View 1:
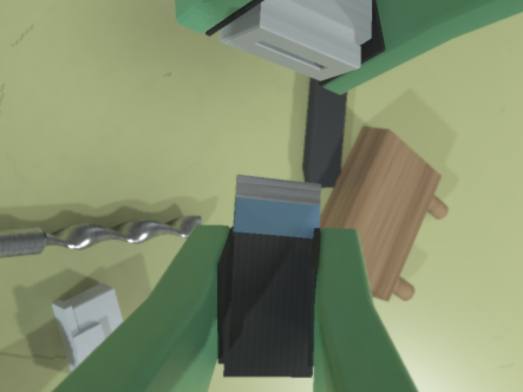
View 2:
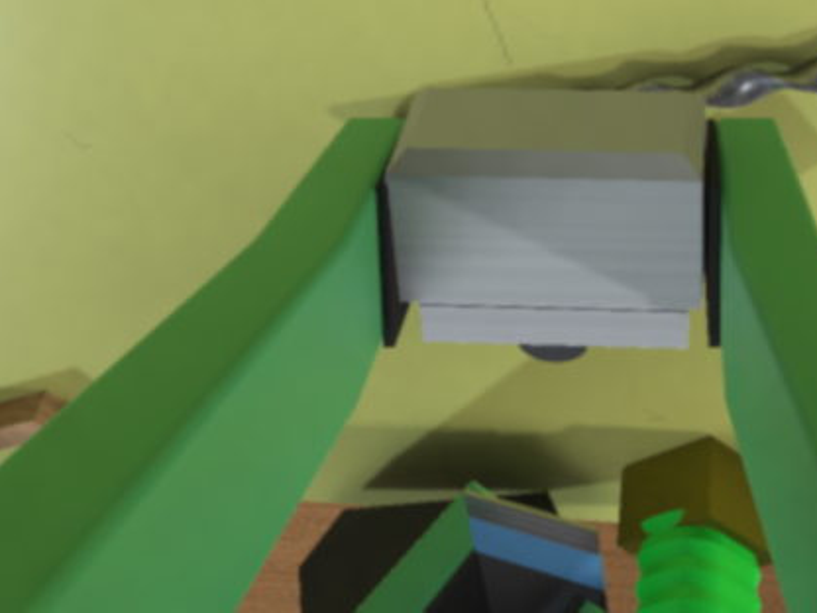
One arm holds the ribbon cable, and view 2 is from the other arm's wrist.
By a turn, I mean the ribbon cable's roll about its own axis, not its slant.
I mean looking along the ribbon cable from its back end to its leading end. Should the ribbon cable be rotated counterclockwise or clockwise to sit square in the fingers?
Counterclockwise
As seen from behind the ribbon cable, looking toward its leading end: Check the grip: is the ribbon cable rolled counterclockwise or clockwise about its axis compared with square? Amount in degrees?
Clockwise, 28°
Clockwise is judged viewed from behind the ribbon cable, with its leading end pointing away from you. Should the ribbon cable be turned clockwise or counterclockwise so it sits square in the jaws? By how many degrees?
Counterclockwise, 28°
